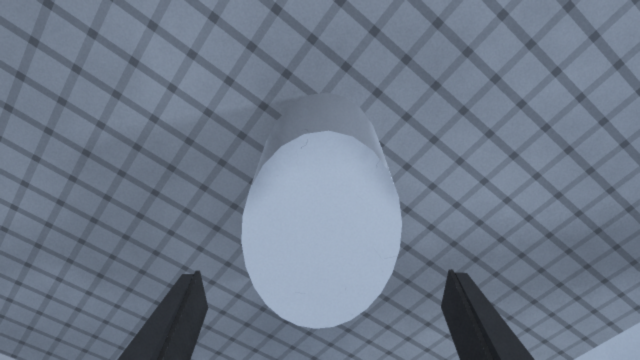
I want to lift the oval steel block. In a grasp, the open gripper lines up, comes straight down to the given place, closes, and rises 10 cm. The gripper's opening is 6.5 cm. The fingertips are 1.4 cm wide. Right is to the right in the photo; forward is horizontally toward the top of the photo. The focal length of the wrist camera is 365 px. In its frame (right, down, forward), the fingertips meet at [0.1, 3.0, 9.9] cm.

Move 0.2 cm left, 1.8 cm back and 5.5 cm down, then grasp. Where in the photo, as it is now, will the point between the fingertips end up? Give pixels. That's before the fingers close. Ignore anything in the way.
[319, 223]

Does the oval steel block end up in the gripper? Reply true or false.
true

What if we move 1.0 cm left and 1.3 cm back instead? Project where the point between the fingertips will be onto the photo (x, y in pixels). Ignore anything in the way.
[289, 320]

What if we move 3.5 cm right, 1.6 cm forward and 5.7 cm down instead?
[415, 149]

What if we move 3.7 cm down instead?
[322, 212]

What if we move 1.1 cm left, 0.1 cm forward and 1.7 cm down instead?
[289, 245]
